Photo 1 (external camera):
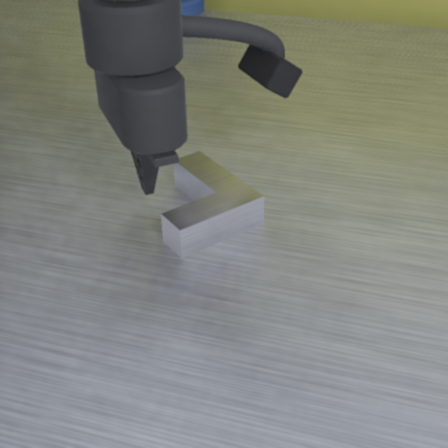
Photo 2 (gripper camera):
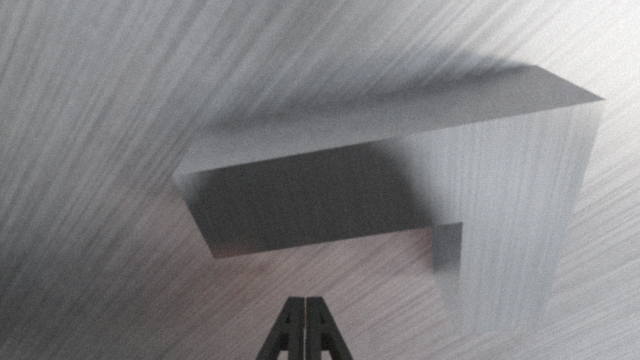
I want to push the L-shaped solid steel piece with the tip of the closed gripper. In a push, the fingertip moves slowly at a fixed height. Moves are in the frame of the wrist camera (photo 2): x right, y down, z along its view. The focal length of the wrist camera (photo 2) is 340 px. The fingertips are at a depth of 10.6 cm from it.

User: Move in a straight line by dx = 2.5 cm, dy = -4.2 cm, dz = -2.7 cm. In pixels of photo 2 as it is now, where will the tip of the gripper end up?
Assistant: [409, 164]

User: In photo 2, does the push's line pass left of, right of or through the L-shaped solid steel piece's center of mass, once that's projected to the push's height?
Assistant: Left of it

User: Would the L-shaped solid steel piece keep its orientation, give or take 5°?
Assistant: No
